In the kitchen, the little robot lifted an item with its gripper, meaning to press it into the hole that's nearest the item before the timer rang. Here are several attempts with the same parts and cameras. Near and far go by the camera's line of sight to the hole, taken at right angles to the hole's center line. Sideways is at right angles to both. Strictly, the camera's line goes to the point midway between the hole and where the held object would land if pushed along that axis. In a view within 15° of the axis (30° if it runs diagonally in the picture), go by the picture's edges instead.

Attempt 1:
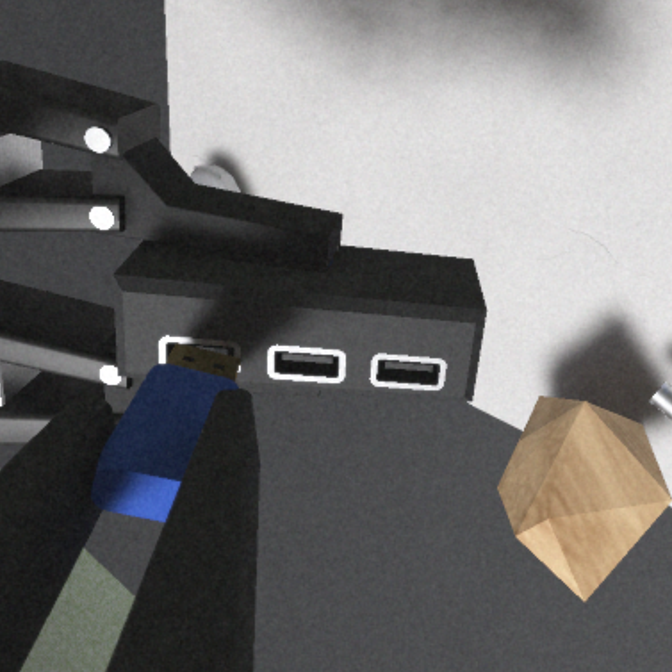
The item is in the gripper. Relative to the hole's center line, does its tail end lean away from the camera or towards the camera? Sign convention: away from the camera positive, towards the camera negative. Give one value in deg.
-2
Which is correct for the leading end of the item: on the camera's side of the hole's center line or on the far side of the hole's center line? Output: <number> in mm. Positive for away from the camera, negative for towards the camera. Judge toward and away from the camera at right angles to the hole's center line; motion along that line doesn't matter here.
-1.5
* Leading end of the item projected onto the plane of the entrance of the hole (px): (210, 353)

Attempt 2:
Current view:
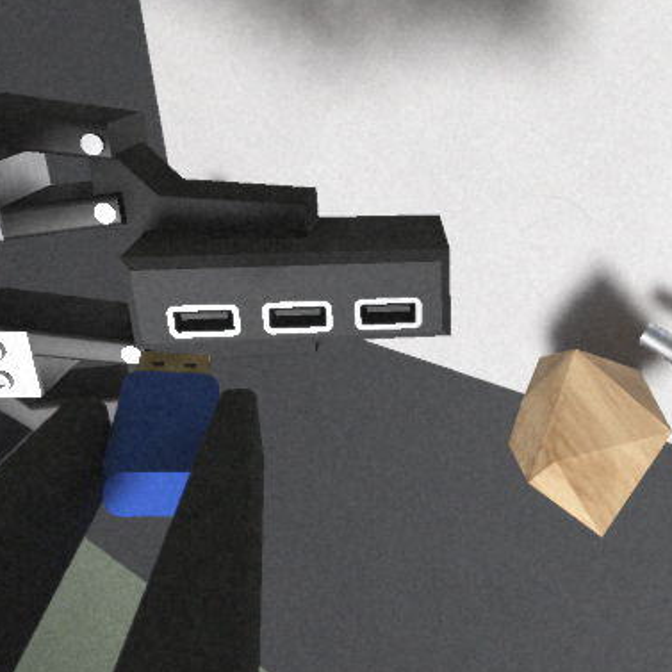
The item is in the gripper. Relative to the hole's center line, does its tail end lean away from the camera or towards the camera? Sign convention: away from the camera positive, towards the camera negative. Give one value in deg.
-5
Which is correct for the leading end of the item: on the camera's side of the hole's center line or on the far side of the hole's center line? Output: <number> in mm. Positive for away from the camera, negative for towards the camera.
-1.9
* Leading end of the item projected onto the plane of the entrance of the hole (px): (202, 311)
